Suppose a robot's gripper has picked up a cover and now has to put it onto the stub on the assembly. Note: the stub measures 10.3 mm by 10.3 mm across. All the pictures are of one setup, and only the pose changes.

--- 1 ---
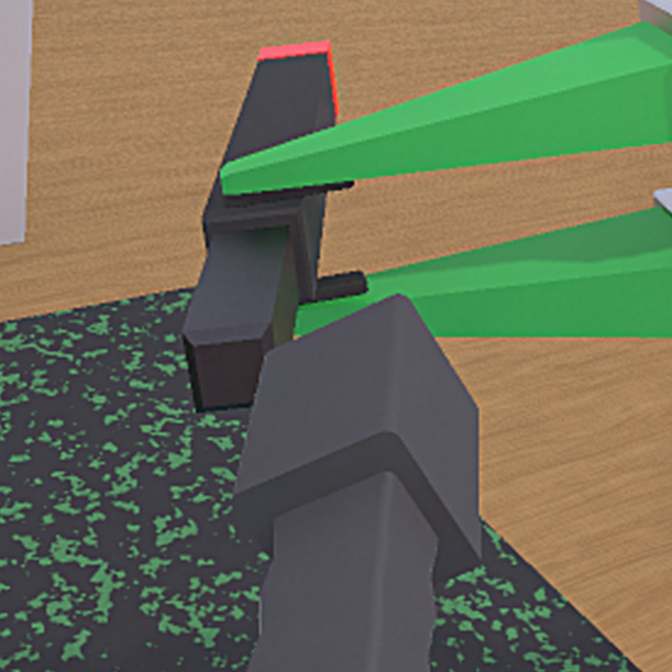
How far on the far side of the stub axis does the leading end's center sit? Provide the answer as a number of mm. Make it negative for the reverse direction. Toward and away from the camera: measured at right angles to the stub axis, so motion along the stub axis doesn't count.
-5
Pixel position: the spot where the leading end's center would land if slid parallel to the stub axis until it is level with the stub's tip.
[372, 351]
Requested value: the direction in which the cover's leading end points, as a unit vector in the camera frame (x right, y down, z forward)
[0.05, -0.40, 0.92]

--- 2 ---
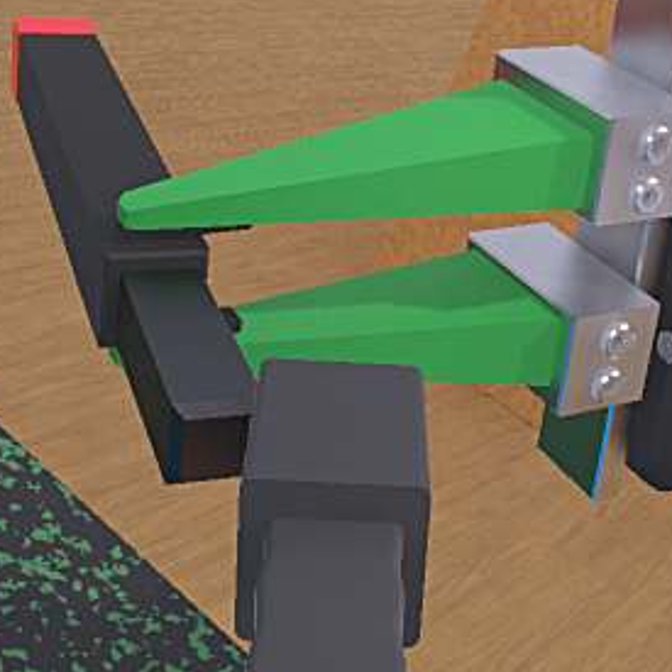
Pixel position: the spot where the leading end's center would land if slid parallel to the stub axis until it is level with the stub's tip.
[325, 410]
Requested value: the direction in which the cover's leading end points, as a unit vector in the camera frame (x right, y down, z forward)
[-0.01, -0.29, 0.96]

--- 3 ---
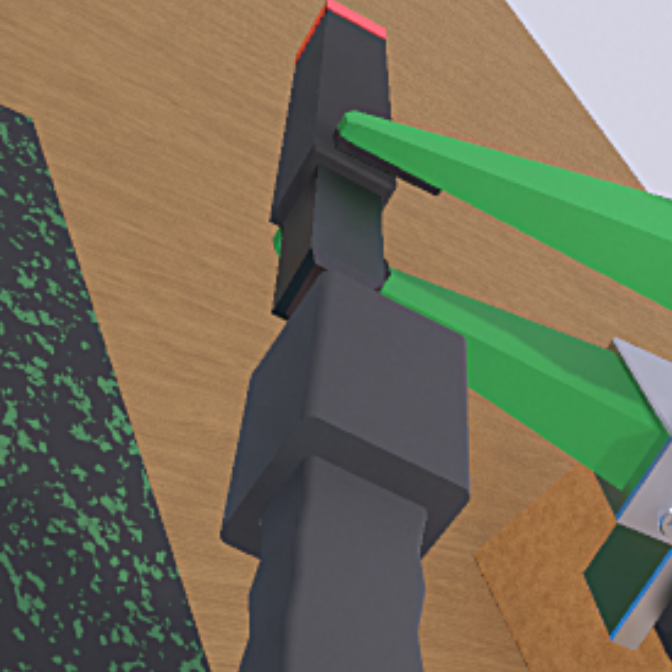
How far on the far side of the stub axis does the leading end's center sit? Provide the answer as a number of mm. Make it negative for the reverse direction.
-3
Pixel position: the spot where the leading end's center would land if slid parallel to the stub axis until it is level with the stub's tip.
[357, 279]
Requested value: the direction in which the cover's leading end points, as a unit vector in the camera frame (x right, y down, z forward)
[0.03, -0.44, 0.90]

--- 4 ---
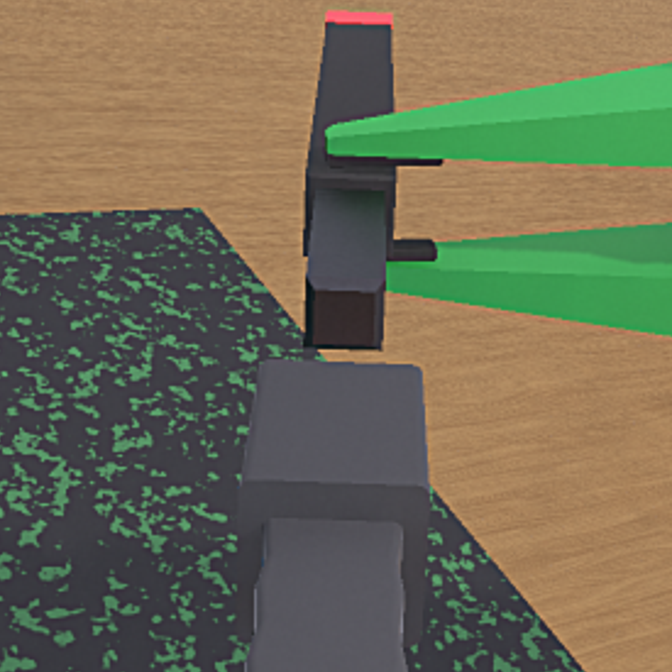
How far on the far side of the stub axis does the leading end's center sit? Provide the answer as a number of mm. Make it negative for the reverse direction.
0
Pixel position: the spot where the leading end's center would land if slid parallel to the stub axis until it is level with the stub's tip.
[344, 318]
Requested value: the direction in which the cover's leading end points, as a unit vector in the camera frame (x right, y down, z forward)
[-0.01, -0.29, 0.96]
